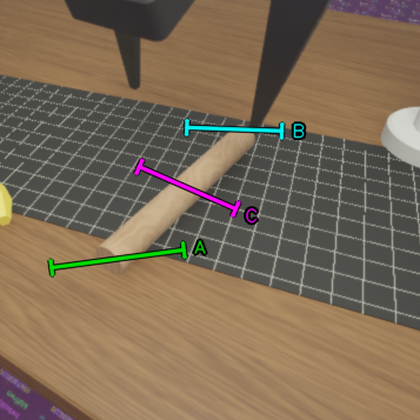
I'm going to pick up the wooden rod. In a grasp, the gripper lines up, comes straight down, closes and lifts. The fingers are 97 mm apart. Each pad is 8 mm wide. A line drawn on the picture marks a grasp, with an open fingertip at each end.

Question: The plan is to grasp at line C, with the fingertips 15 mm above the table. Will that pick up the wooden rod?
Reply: Yes
